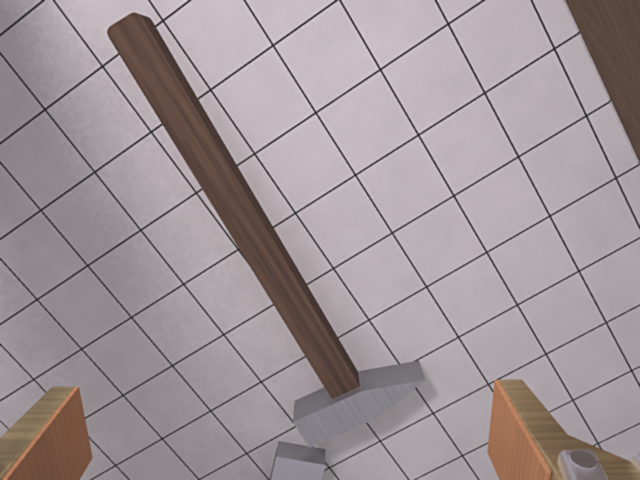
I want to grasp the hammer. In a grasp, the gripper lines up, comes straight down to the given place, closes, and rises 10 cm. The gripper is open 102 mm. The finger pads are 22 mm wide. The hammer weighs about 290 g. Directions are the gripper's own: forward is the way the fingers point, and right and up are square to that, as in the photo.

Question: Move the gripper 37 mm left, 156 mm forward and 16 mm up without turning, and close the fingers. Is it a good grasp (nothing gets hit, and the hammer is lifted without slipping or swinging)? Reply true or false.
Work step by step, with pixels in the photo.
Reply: Open fingertips: (141, 208) and (331, 205)
Their height above the table: 22 mm
Way in: clear.
Between the pads: nothing. They close 5 mm short of it.
Answer: false
